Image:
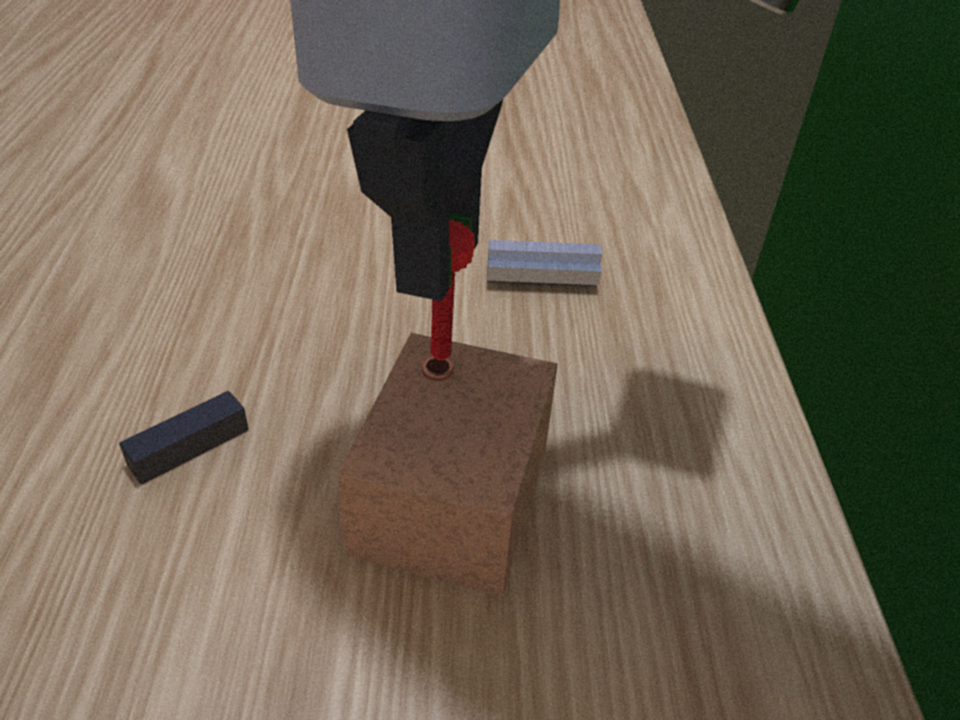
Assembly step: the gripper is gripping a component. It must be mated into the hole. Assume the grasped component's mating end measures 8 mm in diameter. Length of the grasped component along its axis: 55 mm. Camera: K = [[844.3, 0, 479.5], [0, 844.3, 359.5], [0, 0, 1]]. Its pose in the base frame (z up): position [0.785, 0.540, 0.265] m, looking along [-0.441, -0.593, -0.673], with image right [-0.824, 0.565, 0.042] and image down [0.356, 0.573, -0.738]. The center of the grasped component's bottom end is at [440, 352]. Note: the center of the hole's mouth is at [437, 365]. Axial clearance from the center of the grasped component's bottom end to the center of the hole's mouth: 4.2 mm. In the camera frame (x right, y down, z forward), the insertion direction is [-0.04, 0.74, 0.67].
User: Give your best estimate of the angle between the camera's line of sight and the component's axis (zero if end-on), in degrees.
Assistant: 43
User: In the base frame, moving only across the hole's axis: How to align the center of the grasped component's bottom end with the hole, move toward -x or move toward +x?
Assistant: +x
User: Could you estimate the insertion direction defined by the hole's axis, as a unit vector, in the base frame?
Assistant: [0.00, 0.00, -1.00]
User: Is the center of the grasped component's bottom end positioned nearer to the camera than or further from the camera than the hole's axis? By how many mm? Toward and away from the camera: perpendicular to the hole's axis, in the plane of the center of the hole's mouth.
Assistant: 2.6 mm further
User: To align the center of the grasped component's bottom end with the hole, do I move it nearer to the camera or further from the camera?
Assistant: nearer
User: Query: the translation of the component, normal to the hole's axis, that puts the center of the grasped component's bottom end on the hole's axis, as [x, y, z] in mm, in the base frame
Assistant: [2.3, 1.6, 0.0]
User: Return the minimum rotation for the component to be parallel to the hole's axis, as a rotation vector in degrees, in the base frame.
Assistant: [5, -2, 0]
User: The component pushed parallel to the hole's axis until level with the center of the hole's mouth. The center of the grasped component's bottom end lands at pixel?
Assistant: [440, 361]
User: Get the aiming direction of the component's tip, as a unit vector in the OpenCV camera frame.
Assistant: [-0.06, 0.67, 0.74]
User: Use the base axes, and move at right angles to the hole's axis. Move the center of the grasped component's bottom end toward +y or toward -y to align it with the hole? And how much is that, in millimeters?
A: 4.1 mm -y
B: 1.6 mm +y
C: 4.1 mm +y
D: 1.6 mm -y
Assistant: B
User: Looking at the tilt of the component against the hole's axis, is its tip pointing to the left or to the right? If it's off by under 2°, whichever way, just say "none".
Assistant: none
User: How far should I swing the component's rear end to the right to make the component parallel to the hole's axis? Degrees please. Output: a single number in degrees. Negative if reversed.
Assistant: -1
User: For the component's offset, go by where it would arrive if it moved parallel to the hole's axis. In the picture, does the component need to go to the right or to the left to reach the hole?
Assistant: It needs to go to the left.
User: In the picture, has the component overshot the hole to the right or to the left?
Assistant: It has overshot to the right.
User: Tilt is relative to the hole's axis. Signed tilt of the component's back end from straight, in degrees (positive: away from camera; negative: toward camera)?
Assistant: -5°
